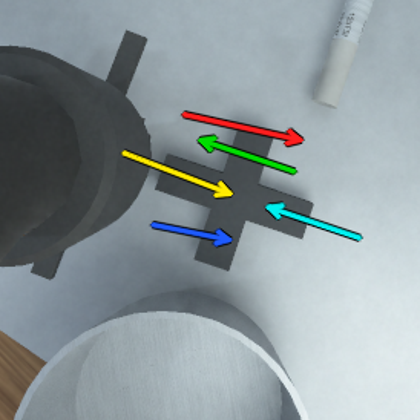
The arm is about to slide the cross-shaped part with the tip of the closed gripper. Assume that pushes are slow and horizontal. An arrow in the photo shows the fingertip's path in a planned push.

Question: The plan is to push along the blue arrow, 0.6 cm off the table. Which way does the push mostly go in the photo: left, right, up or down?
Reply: right

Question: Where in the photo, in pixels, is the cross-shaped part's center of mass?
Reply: (234, 195)

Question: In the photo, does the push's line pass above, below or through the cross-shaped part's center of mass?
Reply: Below it

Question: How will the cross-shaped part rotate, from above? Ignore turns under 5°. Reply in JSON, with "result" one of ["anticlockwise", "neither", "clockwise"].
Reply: {"result": "anticlockwise"}
